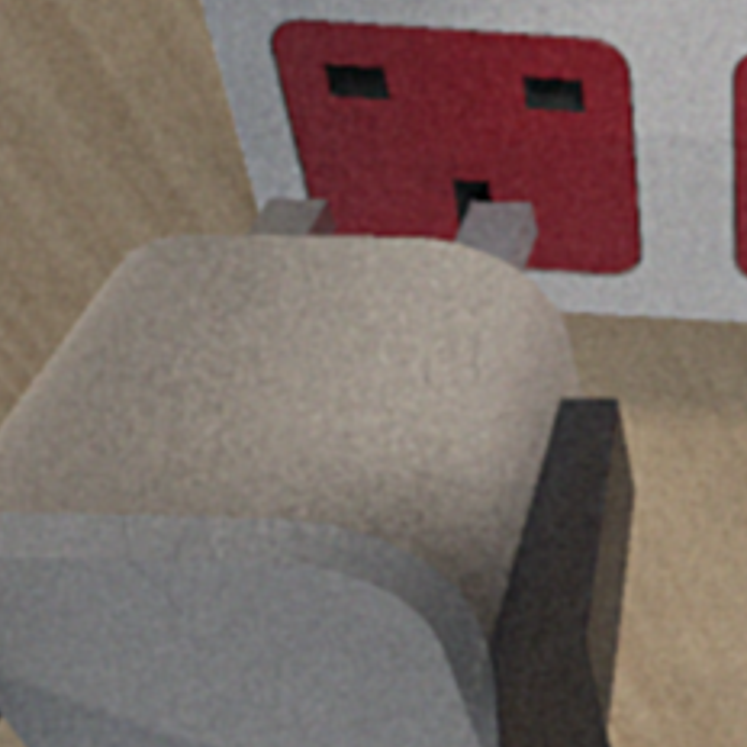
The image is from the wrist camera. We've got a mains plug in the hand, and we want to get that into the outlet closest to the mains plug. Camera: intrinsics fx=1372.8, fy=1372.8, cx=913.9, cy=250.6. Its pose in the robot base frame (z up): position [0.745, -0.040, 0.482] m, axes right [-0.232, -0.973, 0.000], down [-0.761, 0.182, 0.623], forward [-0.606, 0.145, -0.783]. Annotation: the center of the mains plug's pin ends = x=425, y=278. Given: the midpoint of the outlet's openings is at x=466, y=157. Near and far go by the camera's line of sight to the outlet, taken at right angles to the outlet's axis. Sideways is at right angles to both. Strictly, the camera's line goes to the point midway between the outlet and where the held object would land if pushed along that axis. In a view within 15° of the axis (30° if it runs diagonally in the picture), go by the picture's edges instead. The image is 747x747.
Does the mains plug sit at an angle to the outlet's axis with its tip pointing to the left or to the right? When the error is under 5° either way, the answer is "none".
none
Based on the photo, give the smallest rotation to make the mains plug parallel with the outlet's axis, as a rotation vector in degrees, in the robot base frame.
[2, 1, 0]
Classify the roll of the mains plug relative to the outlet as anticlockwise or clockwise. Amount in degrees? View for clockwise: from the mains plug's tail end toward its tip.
anticlockwise, 4°
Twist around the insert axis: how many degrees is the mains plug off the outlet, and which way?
4°, counterclockwise
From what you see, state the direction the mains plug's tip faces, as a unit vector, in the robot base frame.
[0.02, -0.03, -1.00]
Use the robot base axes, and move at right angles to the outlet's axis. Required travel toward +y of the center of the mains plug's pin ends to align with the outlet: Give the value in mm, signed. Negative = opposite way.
-4.0
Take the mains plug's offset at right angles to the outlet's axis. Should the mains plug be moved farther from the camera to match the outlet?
No
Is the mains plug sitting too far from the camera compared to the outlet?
Yes
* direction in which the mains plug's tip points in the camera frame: [0.03, -0.64, 0.77]
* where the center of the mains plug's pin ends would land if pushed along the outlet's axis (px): x=457, y=204
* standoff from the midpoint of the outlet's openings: 13.9 mm
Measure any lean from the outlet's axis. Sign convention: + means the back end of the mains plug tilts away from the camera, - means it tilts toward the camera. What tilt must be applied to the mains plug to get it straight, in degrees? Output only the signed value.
-2
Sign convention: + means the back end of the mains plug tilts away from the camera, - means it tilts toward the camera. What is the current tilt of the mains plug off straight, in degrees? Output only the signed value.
+2
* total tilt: 2°
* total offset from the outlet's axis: 7.4 mm
